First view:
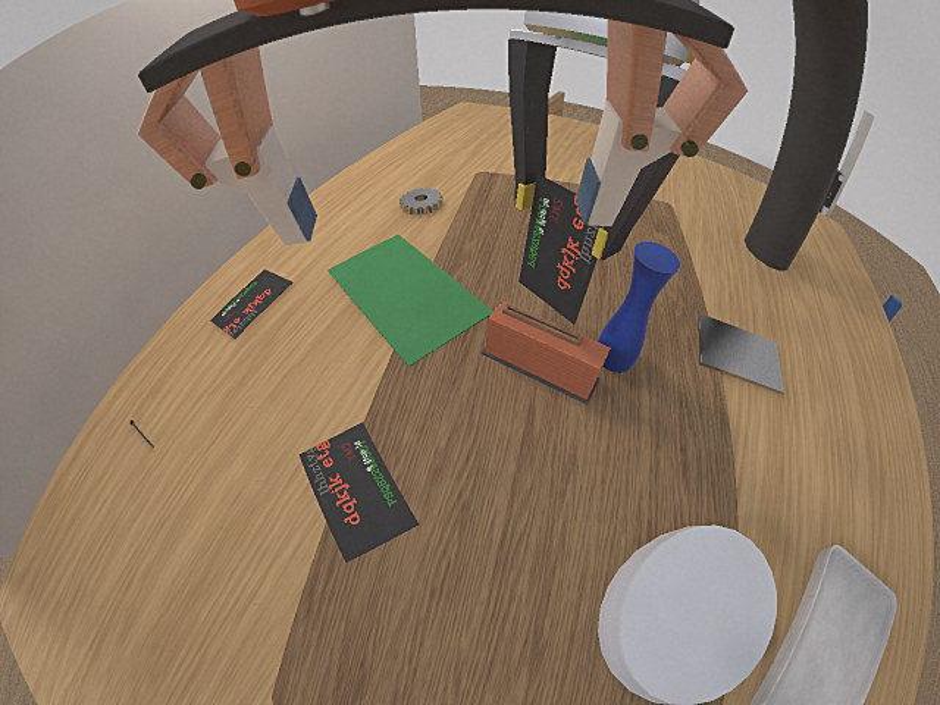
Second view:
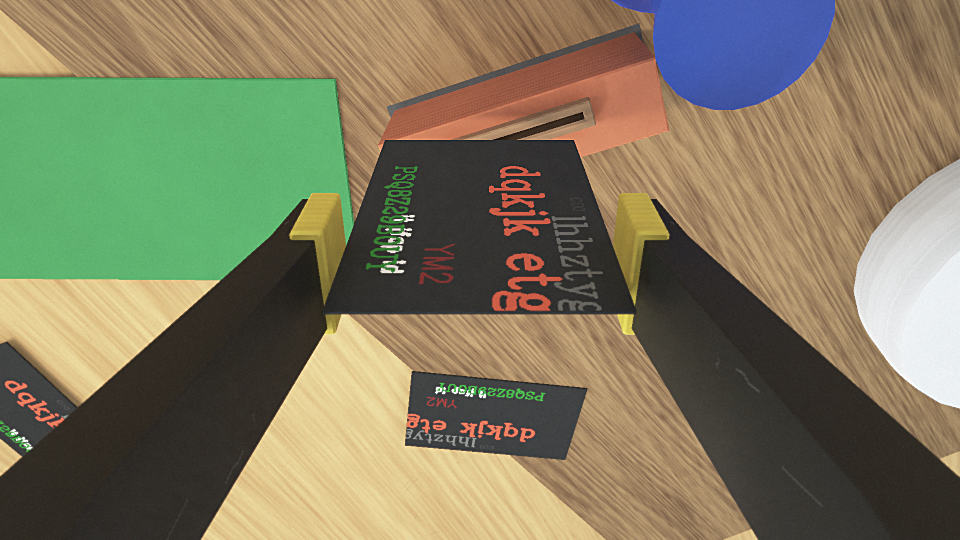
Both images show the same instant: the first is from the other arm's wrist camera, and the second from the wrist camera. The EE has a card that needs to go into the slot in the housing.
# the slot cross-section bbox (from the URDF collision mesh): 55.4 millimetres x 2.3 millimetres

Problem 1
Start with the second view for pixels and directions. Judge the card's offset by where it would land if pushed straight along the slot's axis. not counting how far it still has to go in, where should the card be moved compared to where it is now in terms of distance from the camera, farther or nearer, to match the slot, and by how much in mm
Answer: farther, 4.9 mm

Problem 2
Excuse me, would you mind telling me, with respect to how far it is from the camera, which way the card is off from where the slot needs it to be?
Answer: Too near the camera

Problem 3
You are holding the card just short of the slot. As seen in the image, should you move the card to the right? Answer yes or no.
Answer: Yes

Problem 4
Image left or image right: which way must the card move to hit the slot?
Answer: Image right

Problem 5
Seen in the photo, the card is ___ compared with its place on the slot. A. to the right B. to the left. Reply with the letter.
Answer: B

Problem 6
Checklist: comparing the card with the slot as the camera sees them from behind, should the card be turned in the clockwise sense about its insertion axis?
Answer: No

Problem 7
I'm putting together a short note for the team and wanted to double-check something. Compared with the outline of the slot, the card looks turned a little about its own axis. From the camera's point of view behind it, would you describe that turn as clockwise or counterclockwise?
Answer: Clockwise

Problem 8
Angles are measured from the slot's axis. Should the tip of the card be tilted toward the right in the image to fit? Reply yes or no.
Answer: yes

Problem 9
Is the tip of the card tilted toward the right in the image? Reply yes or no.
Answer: no

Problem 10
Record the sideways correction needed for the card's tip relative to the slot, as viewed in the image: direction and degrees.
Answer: Right, 2°
